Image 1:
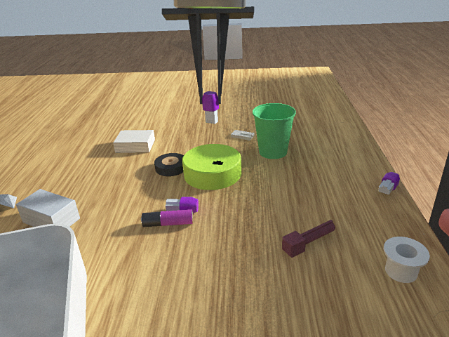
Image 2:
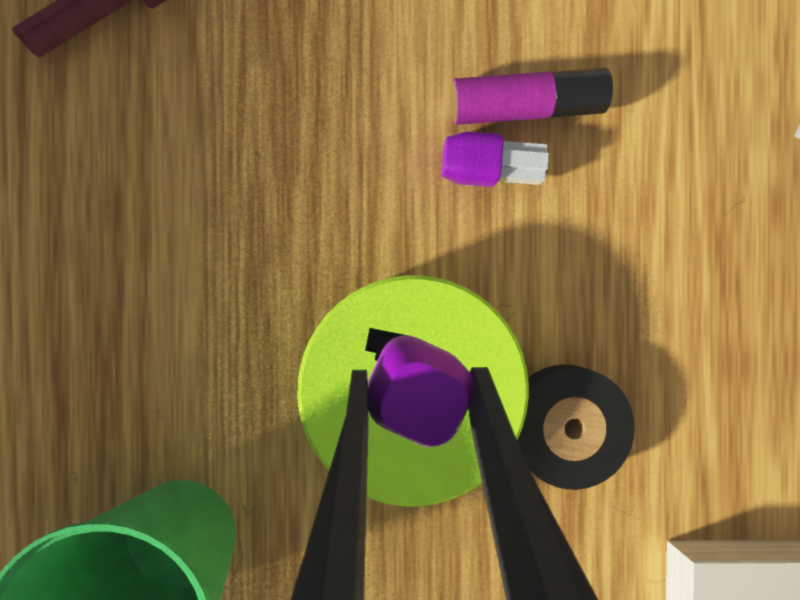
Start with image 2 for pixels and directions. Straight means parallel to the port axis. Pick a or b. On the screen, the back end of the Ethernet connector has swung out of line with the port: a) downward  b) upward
a

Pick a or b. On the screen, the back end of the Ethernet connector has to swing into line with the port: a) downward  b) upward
b

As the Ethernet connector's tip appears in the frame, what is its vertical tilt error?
Tip tilted up

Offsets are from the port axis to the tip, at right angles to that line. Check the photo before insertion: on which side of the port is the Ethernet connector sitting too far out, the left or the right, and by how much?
The right, 3.8 mm

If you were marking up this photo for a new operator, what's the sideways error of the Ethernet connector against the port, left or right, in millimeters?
Right, 3.8 mm

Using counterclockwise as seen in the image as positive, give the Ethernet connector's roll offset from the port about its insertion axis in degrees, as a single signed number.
-13

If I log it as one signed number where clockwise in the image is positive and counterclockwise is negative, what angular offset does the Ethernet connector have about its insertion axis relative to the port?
13°

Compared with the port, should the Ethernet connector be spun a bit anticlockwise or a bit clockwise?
anticlockwise

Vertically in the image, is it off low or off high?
Low
